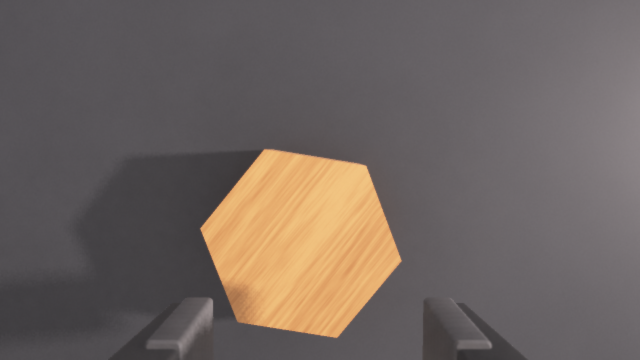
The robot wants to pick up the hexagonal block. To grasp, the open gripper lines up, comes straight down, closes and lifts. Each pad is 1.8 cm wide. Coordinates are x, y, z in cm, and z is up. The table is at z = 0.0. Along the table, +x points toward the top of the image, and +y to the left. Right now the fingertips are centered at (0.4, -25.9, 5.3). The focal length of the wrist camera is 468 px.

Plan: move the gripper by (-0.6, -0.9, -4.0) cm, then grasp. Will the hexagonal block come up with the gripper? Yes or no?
No
